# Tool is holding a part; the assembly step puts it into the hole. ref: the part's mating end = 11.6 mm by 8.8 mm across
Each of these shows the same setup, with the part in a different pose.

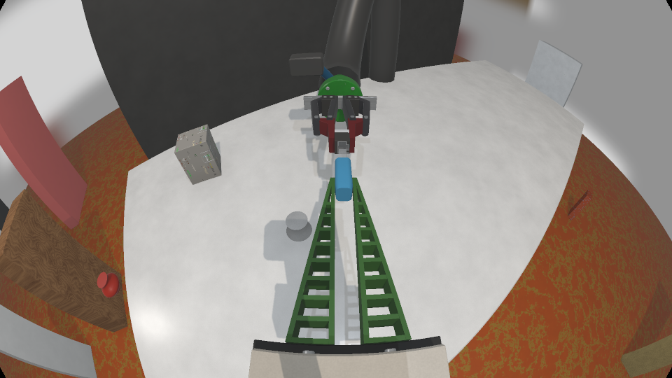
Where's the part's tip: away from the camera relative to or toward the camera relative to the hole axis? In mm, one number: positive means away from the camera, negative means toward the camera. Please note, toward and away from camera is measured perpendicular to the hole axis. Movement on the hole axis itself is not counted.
0.0
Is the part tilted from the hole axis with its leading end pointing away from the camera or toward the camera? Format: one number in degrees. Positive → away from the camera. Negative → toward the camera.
0
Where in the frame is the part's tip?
x=342, y=154
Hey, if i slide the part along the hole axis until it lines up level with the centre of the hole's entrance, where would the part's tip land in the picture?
x=342, y=147
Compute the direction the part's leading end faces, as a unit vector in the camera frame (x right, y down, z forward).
[0.00, -0.67, 0.74]

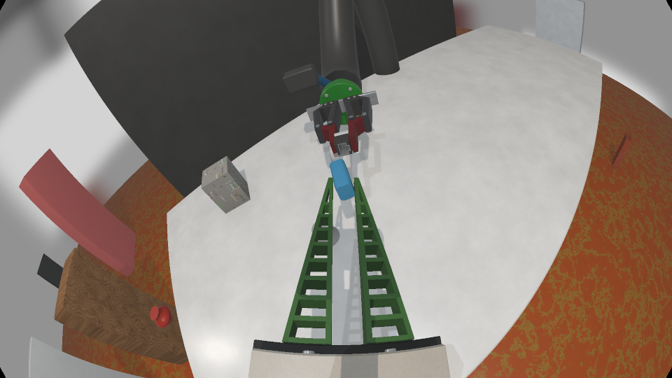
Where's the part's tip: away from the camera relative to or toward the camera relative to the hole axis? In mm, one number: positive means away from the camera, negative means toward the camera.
1.5
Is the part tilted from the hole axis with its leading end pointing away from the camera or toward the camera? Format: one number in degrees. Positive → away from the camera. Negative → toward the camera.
6
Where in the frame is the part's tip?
x=336, y=159
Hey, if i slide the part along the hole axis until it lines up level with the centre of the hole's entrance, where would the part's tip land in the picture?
x=336, y=150
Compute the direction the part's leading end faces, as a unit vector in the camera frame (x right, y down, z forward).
[-0.13, -0.56, 0.81]

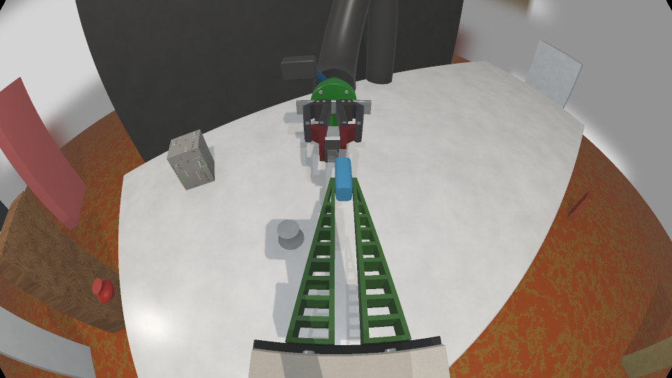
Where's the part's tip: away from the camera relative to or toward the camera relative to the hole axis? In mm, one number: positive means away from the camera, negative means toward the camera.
-1.9
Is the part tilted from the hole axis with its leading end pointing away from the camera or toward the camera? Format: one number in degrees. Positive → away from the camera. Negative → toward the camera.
0
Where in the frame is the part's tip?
x=342, y=154
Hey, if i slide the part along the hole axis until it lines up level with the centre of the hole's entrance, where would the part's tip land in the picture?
x=342, y=154
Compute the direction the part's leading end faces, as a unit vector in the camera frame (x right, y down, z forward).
[0.00, -0.67, 0.74]

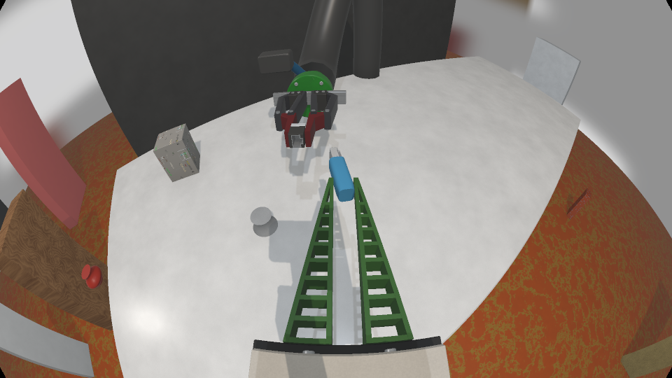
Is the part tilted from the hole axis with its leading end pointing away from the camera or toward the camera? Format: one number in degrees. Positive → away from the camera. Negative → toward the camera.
-2
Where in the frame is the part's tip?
x=333, y=152
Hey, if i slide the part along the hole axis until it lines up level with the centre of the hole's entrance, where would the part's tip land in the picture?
x=333, y=145
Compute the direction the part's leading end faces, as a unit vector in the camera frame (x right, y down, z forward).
[-0.20, -0.70, 0.68]

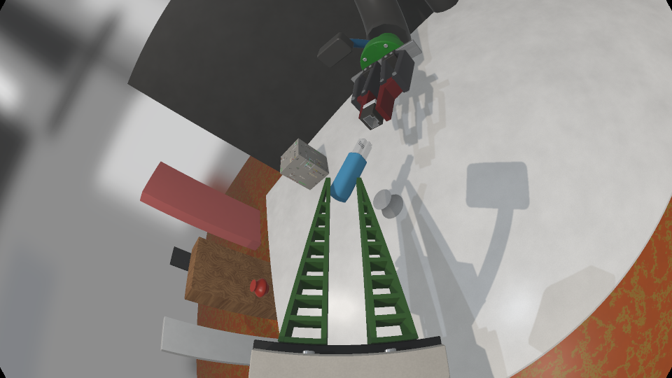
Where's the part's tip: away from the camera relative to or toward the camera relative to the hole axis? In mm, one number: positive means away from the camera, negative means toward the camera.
5.0
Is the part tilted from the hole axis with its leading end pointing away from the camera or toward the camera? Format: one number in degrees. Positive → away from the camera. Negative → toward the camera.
-16
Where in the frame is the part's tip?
x=365, y=142
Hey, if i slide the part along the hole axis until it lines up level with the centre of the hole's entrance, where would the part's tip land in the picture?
x=369, y=126
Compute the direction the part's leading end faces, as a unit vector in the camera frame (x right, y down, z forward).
[0.46, -0.85, 0.25]

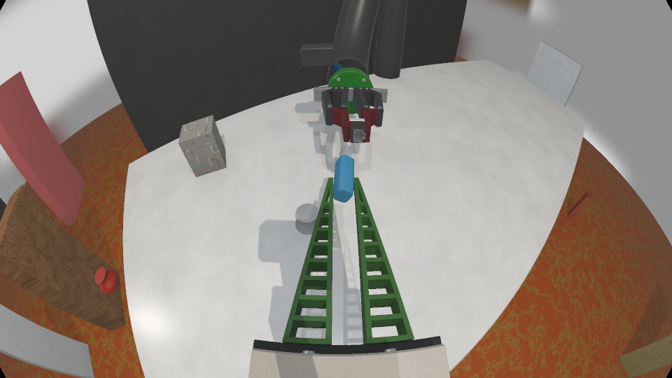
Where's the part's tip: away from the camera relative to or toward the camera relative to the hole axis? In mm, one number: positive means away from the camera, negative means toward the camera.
6.0
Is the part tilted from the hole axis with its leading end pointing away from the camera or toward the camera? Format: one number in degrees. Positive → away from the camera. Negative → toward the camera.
-6
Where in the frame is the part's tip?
x=345, y=150
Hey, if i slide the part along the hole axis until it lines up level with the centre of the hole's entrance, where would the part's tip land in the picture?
x=345, y=143
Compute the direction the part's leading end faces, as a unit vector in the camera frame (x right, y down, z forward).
[0.06, -0.76, 0.65]

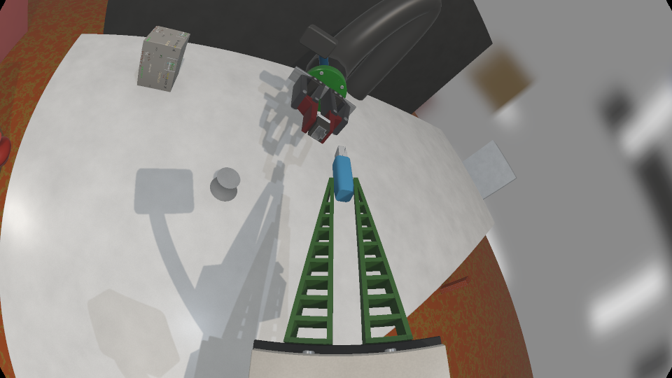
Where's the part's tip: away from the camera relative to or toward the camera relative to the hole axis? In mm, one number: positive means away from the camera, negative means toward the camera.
10.3
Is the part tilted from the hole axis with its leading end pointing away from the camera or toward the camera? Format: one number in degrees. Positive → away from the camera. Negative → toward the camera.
-5
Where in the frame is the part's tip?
x=340, y=151
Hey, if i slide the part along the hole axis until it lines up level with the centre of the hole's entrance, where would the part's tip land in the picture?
x=339, y=143
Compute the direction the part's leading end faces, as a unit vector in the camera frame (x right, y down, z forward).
[-0.05, -0.74, 0.67]

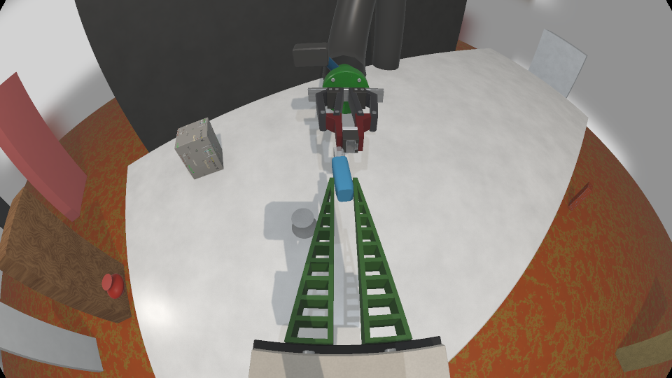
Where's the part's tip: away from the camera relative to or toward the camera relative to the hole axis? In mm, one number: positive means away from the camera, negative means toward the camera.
1.5
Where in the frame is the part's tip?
x=337, y=151
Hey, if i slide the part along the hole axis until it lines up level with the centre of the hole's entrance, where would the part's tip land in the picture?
x=337, y=148
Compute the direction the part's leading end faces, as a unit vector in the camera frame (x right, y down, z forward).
[-0.11, -0.72, 0.69]
